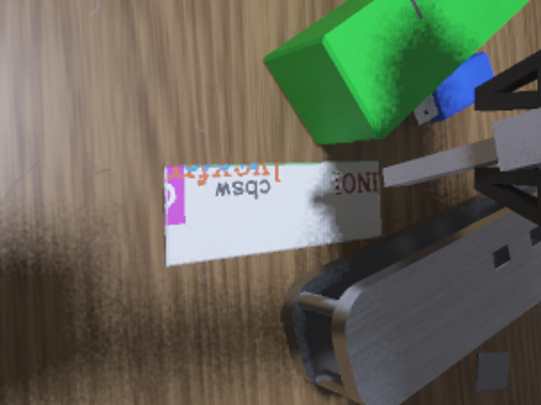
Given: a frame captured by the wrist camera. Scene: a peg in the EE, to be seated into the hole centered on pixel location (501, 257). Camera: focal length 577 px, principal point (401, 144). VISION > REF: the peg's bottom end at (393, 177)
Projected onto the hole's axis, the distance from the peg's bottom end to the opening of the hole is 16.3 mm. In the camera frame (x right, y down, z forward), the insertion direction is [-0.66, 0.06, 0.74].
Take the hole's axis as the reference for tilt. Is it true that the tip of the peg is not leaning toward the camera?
Yes
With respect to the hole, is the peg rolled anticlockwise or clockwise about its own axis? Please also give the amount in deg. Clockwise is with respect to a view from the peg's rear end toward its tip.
Can't tell exactly from this view: somewhere between 27° clockwise and 3° anticlockwise. A closer look or another angle would help.
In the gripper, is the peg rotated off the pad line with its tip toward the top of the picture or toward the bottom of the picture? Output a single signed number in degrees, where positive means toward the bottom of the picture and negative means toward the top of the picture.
12
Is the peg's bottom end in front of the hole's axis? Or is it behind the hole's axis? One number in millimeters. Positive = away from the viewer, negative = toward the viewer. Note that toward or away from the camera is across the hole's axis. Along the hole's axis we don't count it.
-65.7
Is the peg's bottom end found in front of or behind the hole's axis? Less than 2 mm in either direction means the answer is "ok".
In front
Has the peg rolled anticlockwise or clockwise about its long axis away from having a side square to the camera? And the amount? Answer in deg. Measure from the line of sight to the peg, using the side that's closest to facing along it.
Can't tell exactly from this view: probably between 21° clockwise and 10° anticlockwise. A closer look or another angle would help.
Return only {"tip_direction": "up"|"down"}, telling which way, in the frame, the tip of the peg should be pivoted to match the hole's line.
{"tip_direction": "up"}
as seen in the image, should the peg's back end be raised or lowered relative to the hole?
it should be lowered.
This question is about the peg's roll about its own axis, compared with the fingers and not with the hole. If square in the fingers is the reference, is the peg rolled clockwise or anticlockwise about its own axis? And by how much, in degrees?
Hard to tell from this view: somewhere between 16° clockwise and 14° anticlockwise. I'd look again from closer, or from another side.
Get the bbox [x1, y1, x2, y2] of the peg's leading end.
[381, 167, 405, 187]
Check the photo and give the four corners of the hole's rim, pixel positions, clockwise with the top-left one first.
(492, 253), (506, 245), (510, 260), (496, 269)
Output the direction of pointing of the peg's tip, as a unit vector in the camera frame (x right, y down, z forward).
[-0.62, 0.20, 0.75]
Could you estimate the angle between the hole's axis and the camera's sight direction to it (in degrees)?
52°
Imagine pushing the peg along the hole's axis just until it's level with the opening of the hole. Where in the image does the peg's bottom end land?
(355, 178)
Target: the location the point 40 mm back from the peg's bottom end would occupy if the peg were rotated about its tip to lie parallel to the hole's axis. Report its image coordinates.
(520, 173)
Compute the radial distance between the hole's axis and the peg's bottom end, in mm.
69.2 mm
